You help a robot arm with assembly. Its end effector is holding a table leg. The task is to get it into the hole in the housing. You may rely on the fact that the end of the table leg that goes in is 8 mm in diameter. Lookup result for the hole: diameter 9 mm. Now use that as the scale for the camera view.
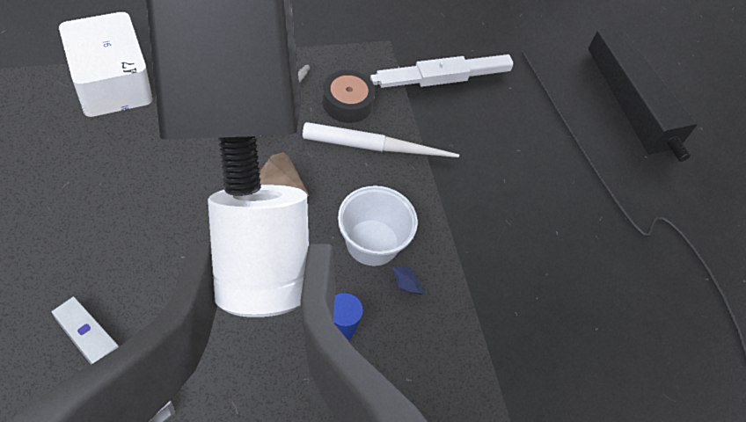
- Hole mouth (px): (257, 195)
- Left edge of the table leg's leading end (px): (224, 191)
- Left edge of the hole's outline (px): (236, 196)
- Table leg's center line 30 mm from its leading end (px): (228, 46)
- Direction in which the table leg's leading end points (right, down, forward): [0.02, 0.92, 0.39]
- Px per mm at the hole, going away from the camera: 1.1
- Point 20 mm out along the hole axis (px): (252, 101)
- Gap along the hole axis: 1 mm
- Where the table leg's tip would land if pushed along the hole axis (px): (243, 196)
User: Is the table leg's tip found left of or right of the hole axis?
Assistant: Left
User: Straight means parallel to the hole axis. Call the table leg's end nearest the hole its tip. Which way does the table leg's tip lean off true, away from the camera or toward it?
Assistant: Away
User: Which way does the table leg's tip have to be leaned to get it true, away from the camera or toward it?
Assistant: Toward
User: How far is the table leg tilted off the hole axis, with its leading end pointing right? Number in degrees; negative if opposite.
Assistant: 2
